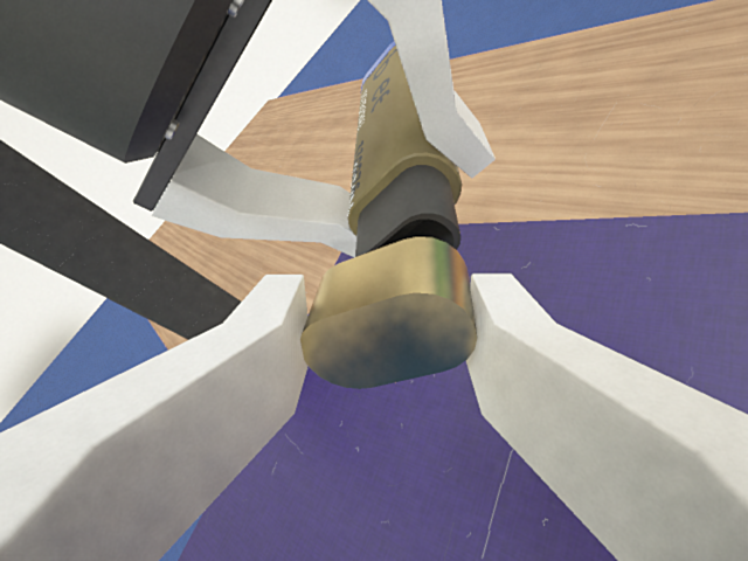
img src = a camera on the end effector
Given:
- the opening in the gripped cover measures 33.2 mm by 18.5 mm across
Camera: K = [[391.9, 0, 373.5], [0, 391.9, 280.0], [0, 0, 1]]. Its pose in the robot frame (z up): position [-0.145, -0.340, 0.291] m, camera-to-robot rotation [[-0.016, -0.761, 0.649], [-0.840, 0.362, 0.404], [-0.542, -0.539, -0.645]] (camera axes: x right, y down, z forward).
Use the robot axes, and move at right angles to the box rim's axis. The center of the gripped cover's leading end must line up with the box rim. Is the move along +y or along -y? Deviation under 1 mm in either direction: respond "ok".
-y
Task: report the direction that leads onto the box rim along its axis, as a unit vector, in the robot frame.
[1.00, 0.00, -0.07]
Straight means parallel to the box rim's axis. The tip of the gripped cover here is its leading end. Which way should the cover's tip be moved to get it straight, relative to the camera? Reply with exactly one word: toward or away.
toward
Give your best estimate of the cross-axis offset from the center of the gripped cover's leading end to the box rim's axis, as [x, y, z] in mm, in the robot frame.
[-0.2, -2.5, -3.4]
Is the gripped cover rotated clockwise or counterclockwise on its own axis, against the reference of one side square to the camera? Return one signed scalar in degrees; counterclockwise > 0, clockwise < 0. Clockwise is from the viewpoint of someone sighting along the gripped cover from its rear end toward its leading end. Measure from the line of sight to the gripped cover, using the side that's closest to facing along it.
30.5
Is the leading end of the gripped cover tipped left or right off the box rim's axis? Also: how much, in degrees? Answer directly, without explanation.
4.6 deg right
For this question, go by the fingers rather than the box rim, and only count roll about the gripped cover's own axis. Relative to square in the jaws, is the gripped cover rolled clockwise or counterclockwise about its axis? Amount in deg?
25.3 deg counterclockwise
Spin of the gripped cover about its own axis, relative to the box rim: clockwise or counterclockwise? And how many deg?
21.6 deg clockwise
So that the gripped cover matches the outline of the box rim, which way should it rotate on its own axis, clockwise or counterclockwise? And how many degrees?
21.6 deg counterclockwise
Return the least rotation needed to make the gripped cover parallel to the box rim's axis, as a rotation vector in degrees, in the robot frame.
[0, -10, 0]
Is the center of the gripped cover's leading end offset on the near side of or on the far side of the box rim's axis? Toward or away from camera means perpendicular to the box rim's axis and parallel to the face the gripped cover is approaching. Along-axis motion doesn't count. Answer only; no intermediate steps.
Near side
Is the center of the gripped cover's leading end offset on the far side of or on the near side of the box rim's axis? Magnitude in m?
0.0018 m to the near side
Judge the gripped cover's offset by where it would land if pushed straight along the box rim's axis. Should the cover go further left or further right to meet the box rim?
right
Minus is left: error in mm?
-3.8 mm
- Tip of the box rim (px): x=405, y=257
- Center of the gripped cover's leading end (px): x=391, y=287
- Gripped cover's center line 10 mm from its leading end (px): x=387, y=315
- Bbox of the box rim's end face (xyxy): [354, 213, 460, 293]
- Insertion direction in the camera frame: [0.02, -0.72, 0.69]
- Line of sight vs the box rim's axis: 43.1 deg
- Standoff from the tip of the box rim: 0.0124 m
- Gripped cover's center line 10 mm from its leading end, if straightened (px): x=391, y=319
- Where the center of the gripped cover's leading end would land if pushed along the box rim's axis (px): x=390, y=252
